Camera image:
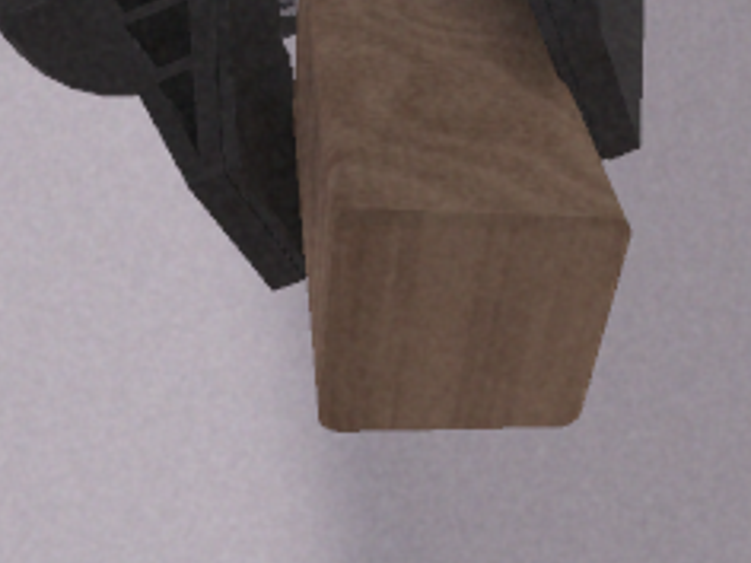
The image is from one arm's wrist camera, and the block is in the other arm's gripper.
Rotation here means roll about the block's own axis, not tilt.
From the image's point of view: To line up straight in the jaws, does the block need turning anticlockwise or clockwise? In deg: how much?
Anticlockwise, 30°

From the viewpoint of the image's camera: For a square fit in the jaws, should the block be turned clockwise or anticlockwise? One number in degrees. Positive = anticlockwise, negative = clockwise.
+30
